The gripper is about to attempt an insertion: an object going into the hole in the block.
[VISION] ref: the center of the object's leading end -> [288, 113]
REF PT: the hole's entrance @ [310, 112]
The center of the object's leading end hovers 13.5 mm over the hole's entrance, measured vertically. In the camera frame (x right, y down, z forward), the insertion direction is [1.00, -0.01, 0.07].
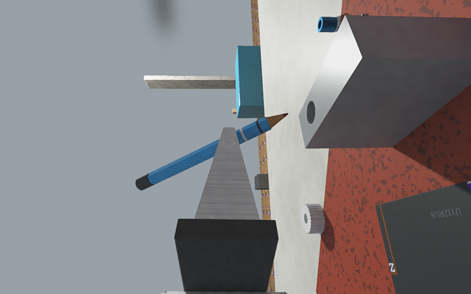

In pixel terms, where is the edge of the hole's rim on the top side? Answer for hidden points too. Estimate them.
[311, 101]

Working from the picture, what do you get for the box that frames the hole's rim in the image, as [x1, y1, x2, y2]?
[306, 101, 315, 123]

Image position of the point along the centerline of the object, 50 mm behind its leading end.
[218, 146]

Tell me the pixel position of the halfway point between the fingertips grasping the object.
[228, 139]

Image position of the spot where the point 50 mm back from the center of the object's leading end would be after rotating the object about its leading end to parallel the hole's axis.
[207, 113]

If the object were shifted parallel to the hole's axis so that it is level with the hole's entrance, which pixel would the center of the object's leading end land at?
[309, 113]

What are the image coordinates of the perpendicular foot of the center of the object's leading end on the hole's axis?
[289, 112]

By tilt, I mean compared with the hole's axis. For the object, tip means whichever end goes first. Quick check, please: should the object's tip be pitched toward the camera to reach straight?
No

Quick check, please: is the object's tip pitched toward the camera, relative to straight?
Yes

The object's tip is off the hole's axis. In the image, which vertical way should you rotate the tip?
Down

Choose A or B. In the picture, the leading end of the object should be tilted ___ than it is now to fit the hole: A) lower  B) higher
A

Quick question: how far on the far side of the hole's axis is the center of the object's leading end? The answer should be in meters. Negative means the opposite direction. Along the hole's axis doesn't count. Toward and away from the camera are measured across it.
+0.002
